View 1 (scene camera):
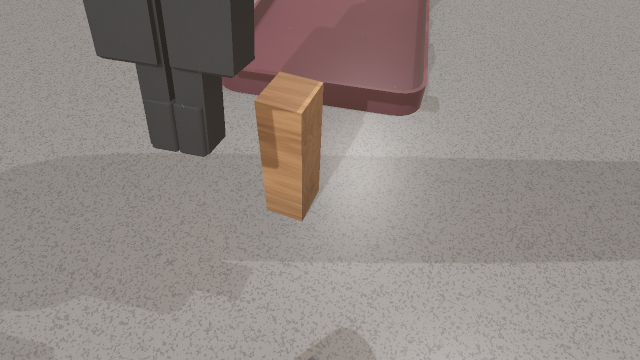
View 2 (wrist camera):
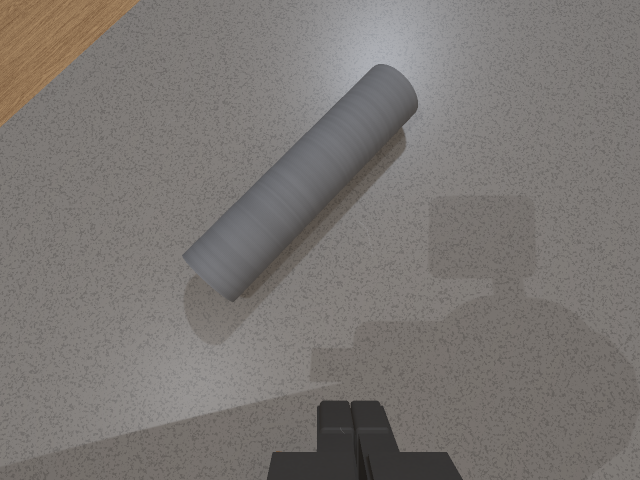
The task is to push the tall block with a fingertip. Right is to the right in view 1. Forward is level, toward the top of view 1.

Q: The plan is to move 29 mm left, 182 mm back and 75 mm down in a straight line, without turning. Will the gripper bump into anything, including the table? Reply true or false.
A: true
